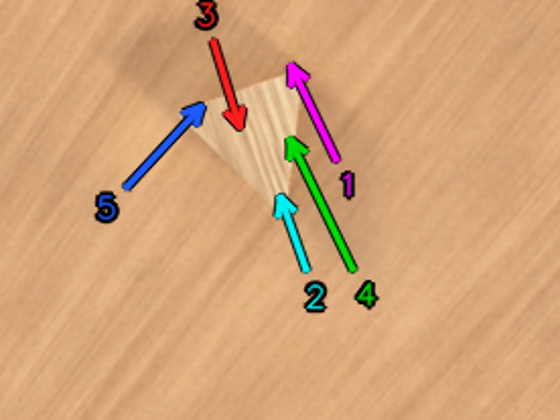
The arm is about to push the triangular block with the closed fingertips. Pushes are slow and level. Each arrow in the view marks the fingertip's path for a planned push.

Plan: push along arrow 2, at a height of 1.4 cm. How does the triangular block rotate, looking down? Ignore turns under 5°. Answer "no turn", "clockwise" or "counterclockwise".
no turn

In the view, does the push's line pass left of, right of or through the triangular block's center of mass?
Through it

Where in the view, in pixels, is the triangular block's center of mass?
(257, 131)

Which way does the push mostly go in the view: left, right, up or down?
up

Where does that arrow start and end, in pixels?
From (306, 269) to (280, 197)
